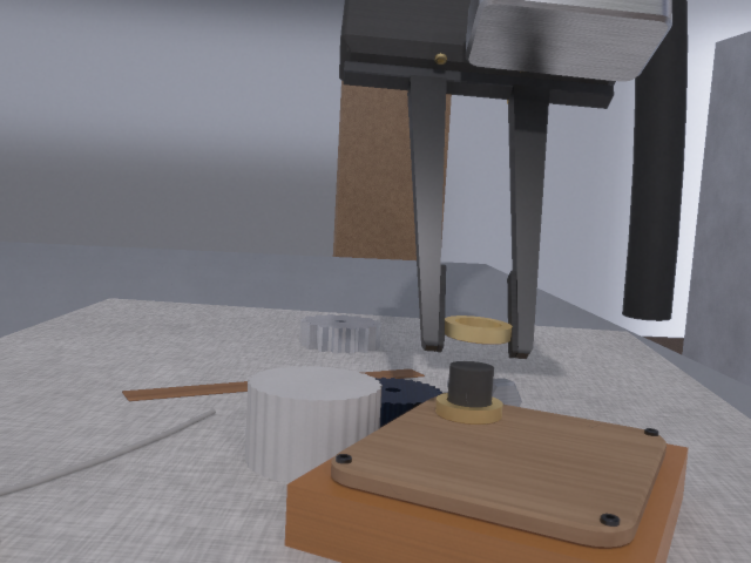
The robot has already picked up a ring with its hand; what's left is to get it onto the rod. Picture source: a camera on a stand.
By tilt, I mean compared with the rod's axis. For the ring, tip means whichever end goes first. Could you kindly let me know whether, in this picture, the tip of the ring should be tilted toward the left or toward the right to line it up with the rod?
The tip should be tilted toward the right.

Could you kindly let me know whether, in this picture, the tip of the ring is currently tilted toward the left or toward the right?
The tip is tilted toward the left.

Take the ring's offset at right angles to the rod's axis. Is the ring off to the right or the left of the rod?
It's off to the right.

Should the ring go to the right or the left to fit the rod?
It should go to the left.

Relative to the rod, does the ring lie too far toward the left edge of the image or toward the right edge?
It lies too far toward the right edge.
